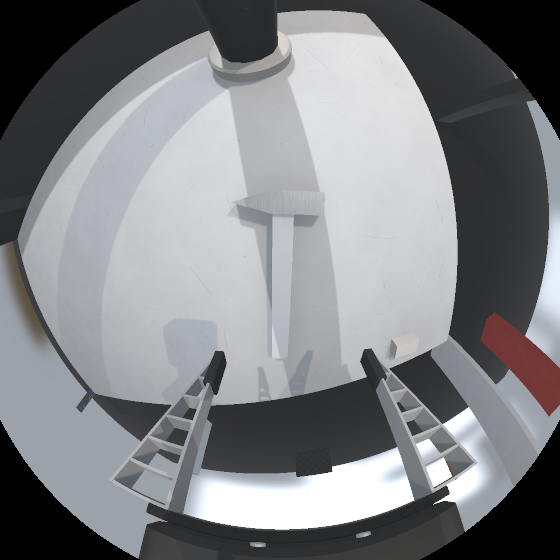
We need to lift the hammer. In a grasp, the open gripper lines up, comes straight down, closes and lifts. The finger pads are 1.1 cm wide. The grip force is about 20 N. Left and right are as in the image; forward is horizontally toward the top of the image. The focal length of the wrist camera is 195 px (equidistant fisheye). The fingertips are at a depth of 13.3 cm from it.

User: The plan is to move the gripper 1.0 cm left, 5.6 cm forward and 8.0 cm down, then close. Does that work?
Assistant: Yes
